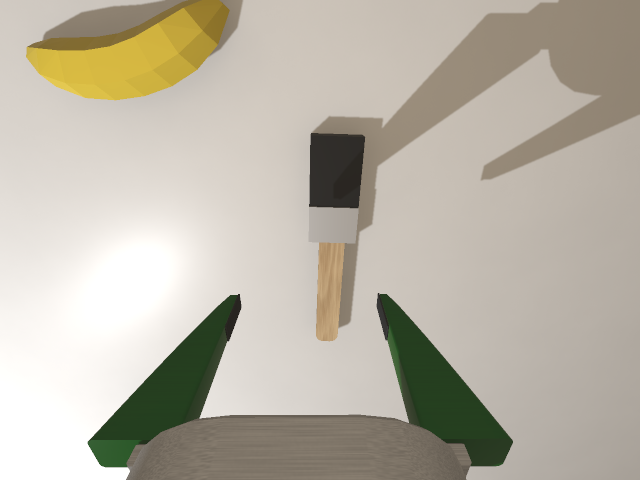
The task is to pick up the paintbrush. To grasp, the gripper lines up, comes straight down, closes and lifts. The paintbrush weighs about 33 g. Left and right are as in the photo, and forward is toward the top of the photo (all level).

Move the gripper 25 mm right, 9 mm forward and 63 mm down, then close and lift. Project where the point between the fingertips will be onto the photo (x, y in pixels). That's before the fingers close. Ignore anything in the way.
(345, 236)

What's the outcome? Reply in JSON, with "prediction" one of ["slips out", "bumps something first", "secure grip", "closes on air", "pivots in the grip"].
{"prediction": "secure grip"}

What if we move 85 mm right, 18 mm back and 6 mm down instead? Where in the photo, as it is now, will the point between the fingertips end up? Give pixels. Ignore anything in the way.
(455, 319)

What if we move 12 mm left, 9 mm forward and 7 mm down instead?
(286, 279)

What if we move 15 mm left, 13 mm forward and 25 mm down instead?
(285, 256)

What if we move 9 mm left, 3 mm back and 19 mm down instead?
(294, 285)
